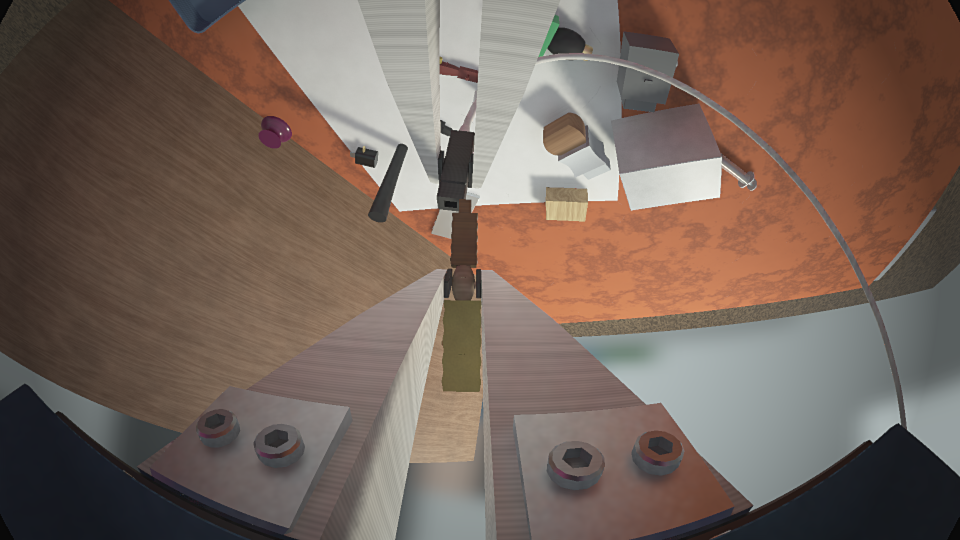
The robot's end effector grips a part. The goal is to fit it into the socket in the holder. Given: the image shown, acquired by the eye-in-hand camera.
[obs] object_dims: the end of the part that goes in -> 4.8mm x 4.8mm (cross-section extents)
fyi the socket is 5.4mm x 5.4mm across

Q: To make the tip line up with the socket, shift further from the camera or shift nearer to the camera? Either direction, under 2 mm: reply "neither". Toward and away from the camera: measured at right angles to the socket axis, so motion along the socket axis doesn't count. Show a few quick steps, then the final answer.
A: Tip at [465, 201], socket at [450, 204]
Gap along the axis ≈ 0.6 mm
Pushed straight in, it lands at [465, 200]
Its miss has a component of 6.5 px nearer to the camera
Scale that way ≈ 1.16 px/mm
Offset = 6.5 / 1.16 = 5.6 mm
Answer: further
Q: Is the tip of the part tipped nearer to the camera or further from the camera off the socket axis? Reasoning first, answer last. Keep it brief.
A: If it were straight, the part would be seen about 61° from end-on
It's seen about 65° from end-on
Its tail end leans 65 - 61 = 4° further from the camera, so its tip points nearer to the camera
Answer: nearer
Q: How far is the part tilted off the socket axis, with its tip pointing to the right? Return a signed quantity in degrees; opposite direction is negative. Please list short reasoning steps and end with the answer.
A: Tip at [465, 201]
50 mm back along its center line: [462, 328]
If it were straight, that would be at [446, 326]
The difference has a component of 16.9 px to the right
At about 2.78 px/mm, that's 16.9 / 2.78 = 6.1 mm
Its tail end leans asin(6.1 / 50) = 7° that way, so its tip points to the left
Answer: -7
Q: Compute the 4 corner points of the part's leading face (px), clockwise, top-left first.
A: [459, 199], [471, 199], [471, 204], [459, 204]
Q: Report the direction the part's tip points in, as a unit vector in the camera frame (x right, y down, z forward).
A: [0.01, -0.97, 0.23]
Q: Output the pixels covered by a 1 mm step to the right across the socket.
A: 2.4
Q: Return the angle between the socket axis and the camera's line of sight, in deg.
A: 62°
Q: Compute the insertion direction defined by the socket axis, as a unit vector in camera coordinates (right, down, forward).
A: [0.12, -0.94, 0.31]
